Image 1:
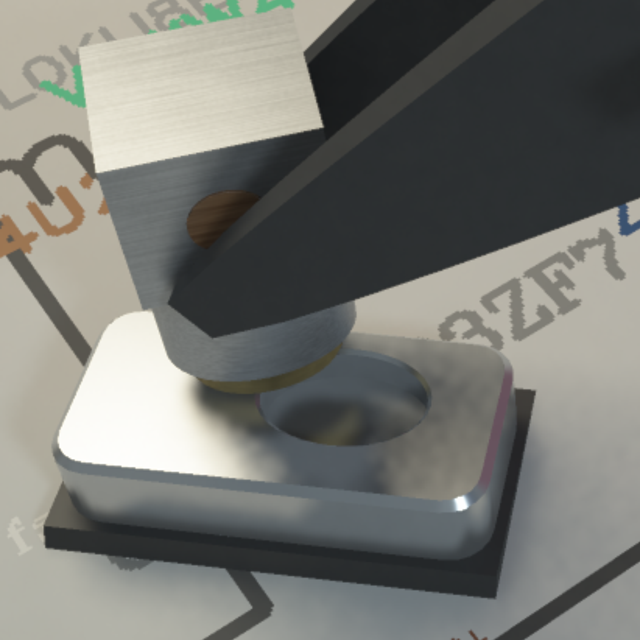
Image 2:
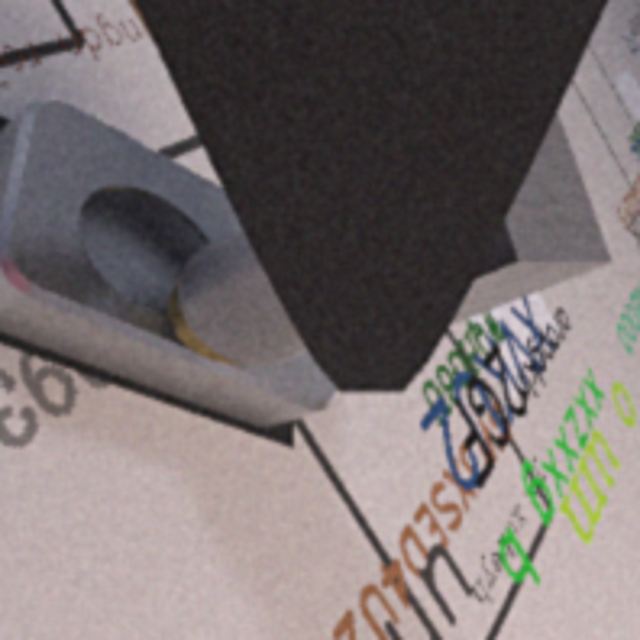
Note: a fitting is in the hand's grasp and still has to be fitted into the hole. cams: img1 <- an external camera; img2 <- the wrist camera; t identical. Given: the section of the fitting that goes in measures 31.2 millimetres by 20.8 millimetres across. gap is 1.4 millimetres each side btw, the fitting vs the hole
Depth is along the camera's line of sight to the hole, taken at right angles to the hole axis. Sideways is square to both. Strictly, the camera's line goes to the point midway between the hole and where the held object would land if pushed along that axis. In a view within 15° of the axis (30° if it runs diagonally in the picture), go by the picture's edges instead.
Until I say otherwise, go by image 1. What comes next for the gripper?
Twist the fitting 24° clockwise, as seen from its rear end. Shift the fitting 12.8 mm right and 14.1 mm towards the camera. Then push it straight in.
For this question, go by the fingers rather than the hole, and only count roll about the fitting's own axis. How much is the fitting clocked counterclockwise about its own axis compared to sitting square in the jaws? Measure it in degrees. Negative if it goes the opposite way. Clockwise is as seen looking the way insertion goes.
+24
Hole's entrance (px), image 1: (343, 396)
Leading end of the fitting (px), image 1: (267, 353)
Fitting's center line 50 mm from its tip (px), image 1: (221, 177)
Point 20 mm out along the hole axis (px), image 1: (330, 329)
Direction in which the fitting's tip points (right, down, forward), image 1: [0.00, 0.64, 0.77]
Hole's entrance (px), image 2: (154, 251)
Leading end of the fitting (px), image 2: (223, 315)
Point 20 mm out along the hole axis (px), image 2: (224, 212)
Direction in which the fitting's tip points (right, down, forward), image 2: [-0.77, 0.29, 0.57]
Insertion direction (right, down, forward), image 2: [-0.77, 0.26, 0.59]
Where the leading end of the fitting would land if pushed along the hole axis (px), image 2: (218, 317)
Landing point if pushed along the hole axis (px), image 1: (269, 358)
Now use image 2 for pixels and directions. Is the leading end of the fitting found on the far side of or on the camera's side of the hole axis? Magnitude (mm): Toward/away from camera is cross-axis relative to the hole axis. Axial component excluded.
Far side, 7.9 mm
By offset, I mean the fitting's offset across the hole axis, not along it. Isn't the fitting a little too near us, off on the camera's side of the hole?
No
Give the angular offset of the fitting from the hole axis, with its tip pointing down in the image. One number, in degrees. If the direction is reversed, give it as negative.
+1
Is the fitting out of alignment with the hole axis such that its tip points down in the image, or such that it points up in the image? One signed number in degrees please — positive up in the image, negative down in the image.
-1
